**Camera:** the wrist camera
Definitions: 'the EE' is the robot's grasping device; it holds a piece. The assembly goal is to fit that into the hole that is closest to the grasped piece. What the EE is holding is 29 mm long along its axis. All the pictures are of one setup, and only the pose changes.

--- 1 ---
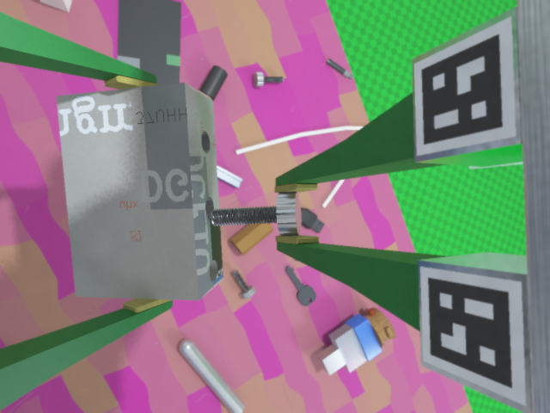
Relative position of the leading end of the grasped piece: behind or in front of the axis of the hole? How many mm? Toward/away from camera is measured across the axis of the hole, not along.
1 mm in front
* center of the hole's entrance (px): [209, 207]
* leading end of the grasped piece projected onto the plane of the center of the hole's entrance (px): [209, 217]

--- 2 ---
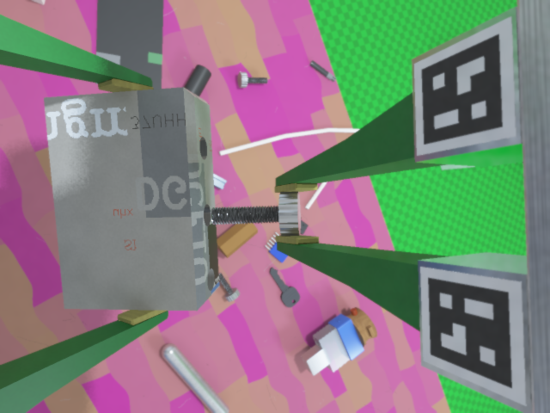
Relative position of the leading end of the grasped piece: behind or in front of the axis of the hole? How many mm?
0 mm
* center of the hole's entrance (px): [207, 215]
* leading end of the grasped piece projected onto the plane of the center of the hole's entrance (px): [207, 216]
